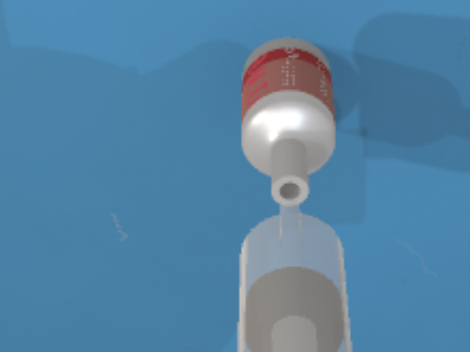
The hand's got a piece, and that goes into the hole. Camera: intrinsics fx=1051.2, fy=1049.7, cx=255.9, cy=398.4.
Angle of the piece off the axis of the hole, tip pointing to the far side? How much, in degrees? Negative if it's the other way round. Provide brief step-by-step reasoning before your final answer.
Tip at (290, 206)
30 mm back along its center line: (293, 324)
If it were straight, that would be at (293, 341)
The difference has a component of 15.6 px to the near side
At about 4.9 px/mm, that's 15.6 / 4.9 = 3.2 mm
Its tail end leans asin(3.2 / 30) = 6° that way, so its tip points to the far side
So: 6
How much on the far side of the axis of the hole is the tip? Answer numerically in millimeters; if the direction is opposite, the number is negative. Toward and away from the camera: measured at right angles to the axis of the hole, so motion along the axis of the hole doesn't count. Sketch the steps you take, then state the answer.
Tip at (290, 206), hole at (289, 191)
Gap along the axis ≈ 23.5 mm
Pushed straight in, it lands at (287, 120)
Its miss has a component of 70.4 px to the near side
Scale that way ≈ 4.53 px/mm
Offset = 70.4 / 4.53 = 15.5 mm
So: -15.5
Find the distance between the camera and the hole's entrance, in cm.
20.1 cm
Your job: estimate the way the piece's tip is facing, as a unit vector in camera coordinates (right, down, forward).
[0.01, -0.69, 0.73]
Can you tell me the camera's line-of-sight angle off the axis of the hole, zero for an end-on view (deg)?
38
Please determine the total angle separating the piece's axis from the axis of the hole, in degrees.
6
